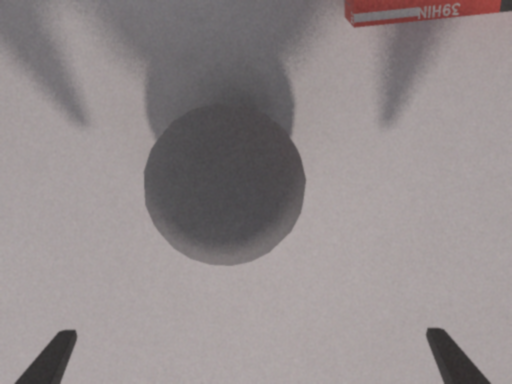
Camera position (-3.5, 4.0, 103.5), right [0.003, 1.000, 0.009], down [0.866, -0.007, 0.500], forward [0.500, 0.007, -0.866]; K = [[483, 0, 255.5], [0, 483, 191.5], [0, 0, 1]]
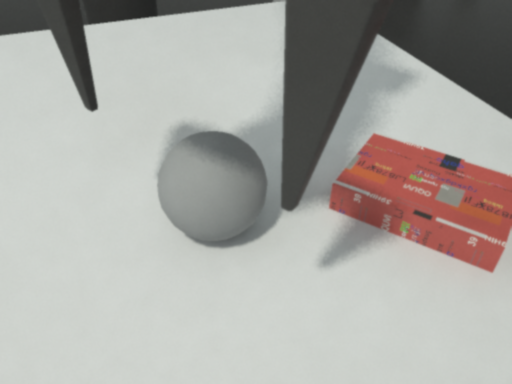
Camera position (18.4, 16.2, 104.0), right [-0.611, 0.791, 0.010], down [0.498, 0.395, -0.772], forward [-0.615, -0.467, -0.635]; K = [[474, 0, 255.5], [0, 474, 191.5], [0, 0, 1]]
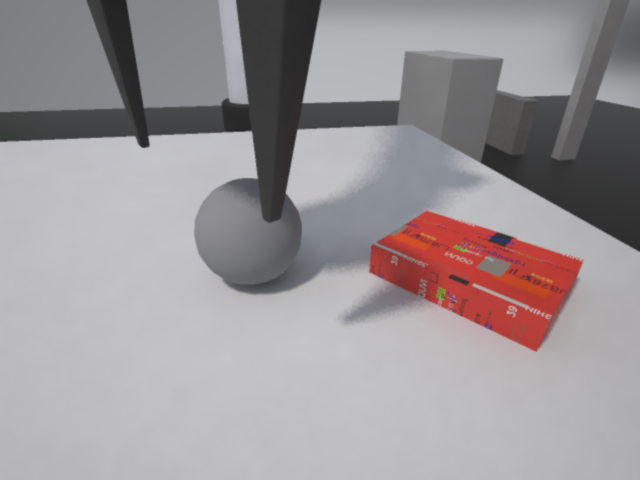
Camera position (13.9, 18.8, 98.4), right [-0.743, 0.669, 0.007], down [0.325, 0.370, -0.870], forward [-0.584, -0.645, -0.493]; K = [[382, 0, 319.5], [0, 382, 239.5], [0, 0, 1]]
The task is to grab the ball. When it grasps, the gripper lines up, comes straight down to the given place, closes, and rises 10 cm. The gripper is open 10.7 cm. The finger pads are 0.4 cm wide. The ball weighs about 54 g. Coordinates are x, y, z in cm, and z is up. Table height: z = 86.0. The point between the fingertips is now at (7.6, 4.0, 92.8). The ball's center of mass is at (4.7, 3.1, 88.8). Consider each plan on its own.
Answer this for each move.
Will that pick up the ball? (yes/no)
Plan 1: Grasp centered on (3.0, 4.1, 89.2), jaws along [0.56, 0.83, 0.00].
no
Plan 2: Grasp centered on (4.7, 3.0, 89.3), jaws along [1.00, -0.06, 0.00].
yes
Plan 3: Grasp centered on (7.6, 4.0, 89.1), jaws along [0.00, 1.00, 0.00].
no
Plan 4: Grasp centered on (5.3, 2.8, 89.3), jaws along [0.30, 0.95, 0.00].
yes
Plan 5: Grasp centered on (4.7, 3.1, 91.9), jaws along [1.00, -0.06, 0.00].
no
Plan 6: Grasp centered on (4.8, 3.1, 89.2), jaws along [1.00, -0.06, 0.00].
yes
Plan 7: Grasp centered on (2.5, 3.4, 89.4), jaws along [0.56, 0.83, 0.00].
no
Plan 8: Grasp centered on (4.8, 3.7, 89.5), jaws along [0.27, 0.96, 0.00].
yes
